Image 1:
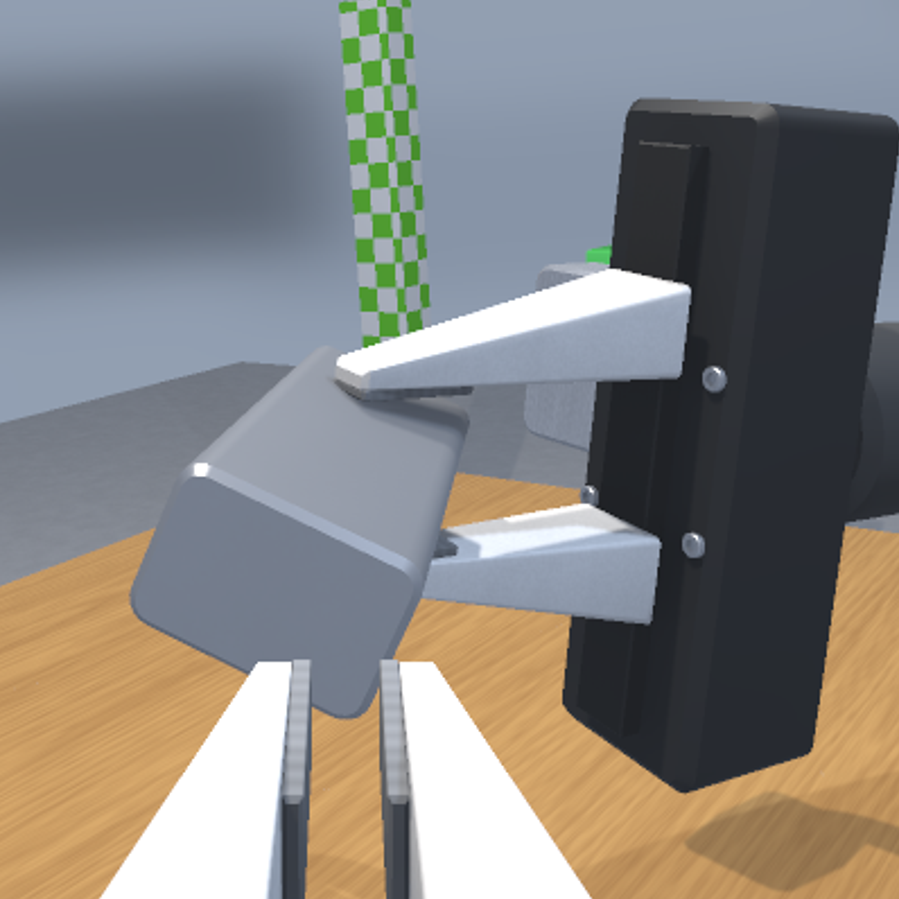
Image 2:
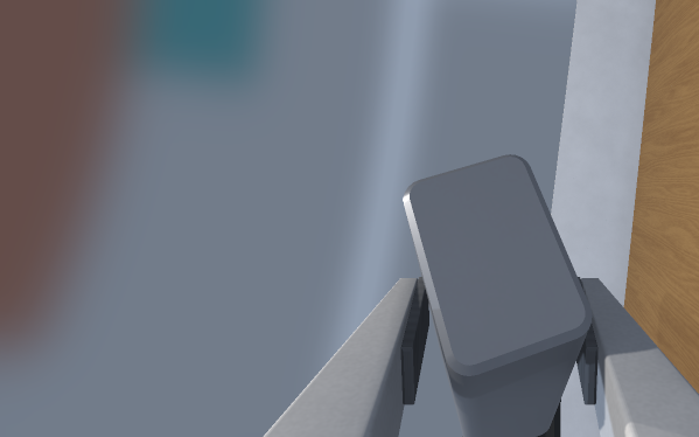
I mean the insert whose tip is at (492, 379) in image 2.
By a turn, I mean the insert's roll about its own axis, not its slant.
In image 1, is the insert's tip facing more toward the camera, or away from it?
toward

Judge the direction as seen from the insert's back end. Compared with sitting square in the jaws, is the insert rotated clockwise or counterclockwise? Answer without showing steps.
counterclockwise

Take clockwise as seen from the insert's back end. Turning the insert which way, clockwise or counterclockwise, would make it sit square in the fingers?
clockwise
